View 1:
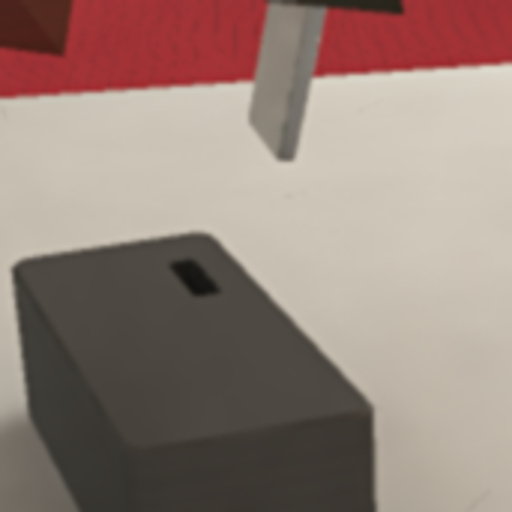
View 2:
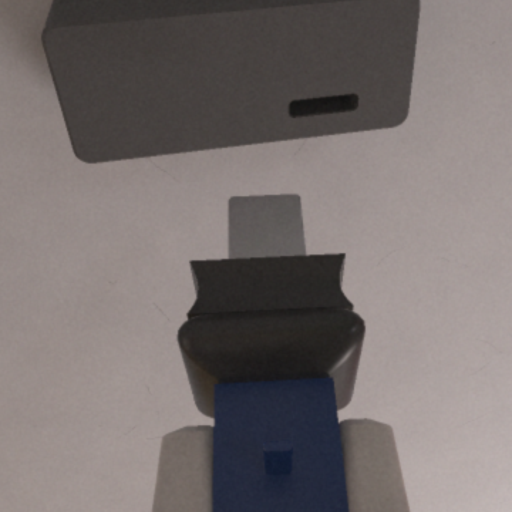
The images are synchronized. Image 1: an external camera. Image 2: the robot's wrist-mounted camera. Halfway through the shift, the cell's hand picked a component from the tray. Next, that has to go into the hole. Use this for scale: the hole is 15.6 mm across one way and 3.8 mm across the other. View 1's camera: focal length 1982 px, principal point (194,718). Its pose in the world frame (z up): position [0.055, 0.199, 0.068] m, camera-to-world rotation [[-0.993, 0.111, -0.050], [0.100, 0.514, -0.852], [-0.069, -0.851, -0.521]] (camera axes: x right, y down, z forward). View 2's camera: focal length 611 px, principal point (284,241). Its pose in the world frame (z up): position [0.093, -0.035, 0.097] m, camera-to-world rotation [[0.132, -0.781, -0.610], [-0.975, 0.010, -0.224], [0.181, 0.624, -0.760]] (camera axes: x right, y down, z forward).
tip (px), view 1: (270,141)
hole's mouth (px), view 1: (193,277)
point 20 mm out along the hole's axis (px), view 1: (183,136)
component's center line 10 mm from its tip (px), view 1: (285,64)
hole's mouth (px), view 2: (323,105)
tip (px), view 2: (264,199)
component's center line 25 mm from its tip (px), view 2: (269,304)
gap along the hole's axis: 2.3 cm
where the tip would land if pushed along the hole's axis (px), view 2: (249,143)
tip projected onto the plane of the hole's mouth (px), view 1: (278,308)
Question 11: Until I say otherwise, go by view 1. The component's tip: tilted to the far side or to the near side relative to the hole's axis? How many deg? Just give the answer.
4° to the far side
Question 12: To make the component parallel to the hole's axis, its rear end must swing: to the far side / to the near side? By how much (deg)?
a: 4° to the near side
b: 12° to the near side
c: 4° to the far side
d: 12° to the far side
c
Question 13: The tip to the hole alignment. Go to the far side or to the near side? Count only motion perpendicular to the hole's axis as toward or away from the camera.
far side
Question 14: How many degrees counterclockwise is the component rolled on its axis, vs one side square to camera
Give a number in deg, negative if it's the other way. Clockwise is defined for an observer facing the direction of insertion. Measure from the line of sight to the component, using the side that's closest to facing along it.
20
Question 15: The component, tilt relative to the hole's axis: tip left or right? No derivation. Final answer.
left
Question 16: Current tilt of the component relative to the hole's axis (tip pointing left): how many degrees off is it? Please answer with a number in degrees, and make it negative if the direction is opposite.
13
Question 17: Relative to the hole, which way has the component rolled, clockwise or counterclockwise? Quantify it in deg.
0°
